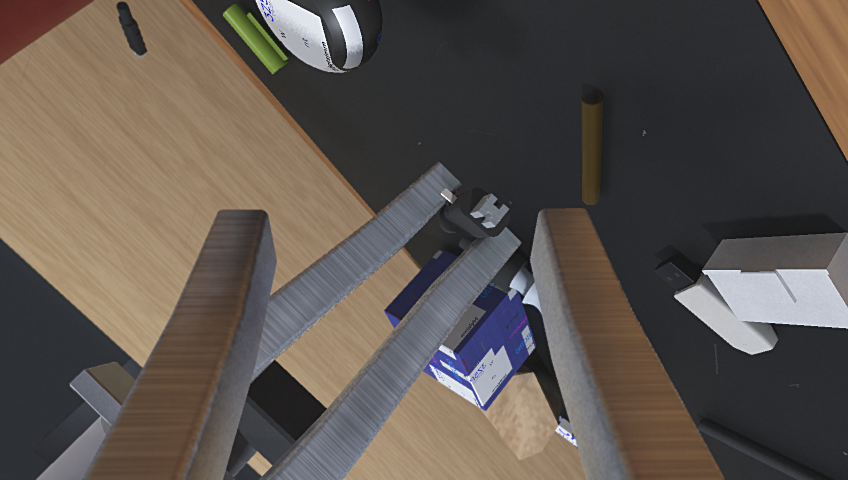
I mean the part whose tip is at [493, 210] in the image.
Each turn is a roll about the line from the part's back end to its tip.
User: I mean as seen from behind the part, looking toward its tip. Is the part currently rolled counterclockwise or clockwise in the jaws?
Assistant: clockwise
